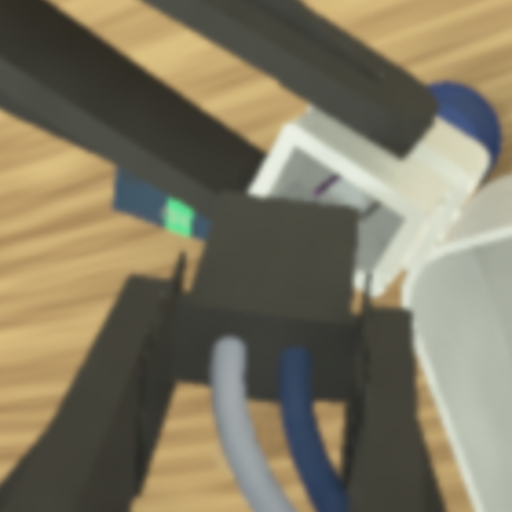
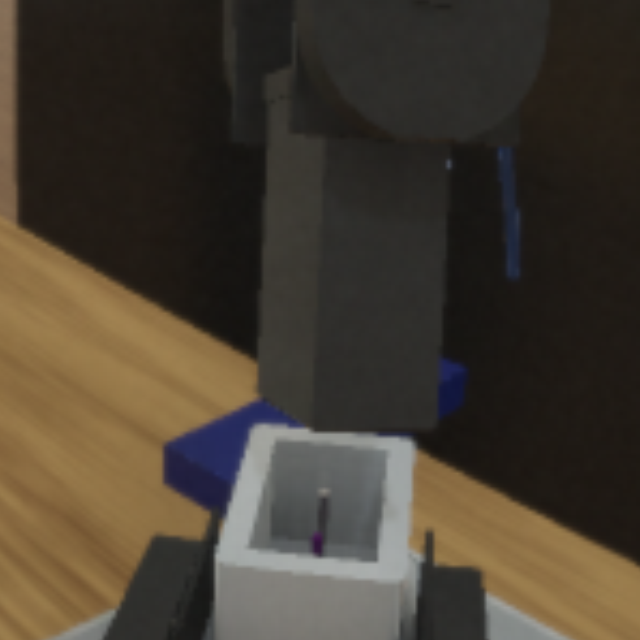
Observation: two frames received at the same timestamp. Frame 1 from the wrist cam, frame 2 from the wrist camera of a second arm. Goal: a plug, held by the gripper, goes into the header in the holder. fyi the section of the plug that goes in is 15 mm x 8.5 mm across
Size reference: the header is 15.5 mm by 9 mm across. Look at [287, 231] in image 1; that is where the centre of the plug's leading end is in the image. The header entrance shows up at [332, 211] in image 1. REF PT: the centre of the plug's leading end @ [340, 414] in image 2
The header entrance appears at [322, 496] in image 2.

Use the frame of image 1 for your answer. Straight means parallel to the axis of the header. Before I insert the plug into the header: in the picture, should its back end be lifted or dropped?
Lifted
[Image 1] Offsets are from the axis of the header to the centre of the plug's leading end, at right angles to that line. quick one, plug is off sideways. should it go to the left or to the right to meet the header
to the right
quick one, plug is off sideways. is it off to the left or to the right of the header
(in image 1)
to the left
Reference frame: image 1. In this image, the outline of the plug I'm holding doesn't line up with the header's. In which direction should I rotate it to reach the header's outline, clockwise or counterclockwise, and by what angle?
Clockwise, 20°.
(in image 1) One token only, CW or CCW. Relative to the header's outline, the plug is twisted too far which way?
CCW
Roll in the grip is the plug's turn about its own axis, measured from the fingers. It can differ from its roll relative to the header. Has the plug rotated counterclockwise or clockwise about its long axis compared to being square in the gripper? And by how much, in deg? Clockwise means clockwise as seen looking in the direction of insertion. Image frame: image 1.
0 degrees
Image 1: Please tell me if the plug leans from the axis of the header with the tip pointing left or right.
Left
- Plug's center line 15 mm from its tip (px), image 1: [273, 304]
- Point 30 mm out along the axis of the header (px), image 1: [208, 314]
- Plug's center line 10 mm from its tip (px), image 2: [347, 270]
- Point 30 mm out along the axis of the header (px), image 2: [351, 99]
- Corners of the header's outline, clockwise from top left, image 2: [275, 438], [388, 449], [377, 562], [247, 549]
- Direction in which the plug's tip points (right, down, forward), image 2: [-0.05, 1.00, -0.05]
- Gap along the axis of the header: 8.1 mm
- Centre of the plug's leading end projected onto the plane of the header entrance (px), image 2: [332, 511]
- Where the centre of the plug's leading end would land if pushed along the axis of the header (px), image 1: [316, 208]
